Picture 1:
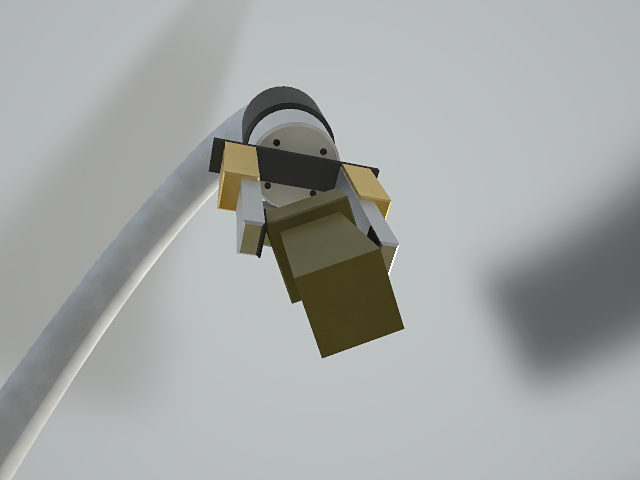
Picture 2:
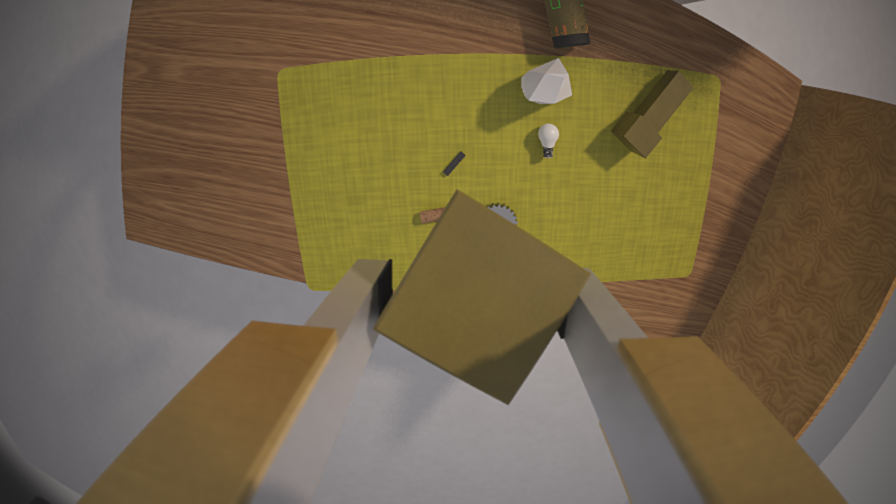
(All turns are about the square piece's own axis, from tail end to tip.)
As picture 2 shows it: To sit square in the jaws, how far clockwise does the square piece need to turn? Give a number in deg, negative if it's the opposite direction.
-29
